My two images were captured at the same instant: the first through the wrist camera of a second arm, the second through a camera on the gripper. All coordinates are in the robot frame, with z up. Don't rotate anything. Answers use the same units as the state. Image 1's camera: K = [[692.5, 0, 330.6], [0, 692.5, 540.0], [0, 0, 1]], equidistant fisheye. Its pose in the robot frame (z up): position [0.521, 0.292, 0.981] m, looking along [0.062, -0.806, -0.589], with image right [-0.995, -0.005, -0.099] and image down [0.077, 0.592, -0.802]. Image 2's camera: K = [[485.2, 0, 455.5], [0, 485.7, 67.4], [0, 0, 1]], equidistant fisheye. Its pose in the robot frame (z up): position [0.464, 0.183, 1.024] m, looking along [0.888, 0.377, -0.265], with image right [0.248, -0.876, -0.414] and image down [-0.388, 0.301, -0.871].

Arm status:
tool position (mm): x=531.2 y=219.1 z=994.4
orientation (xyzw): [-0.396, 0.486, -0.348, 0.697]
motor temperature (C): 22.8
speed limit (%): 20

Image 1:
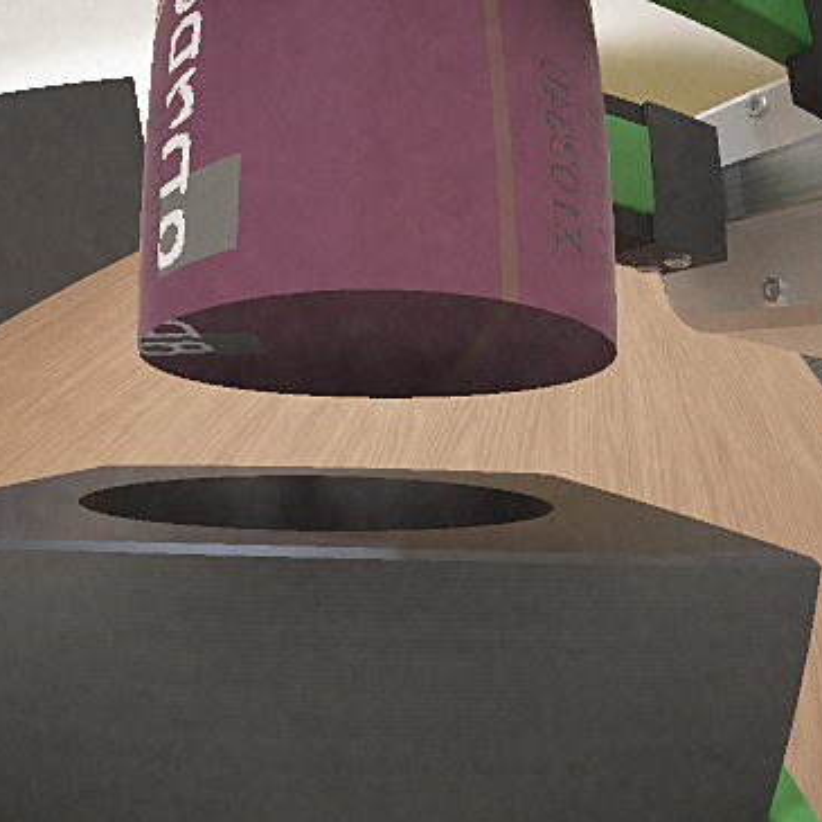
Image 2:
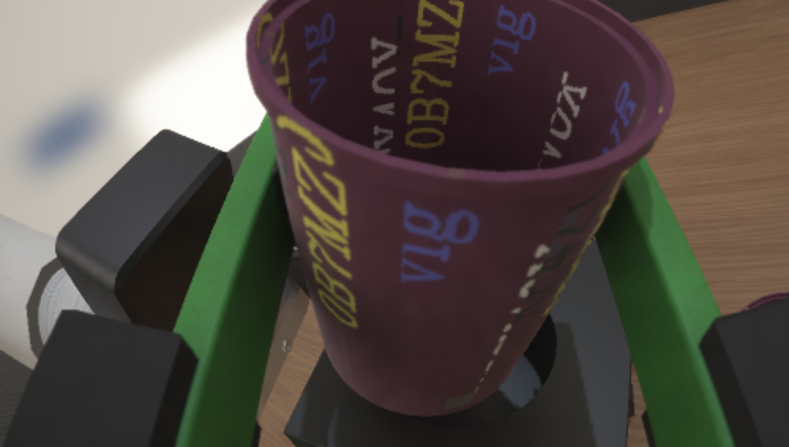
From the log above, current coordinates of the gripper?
x=531.2 y=219.1 z=994.4
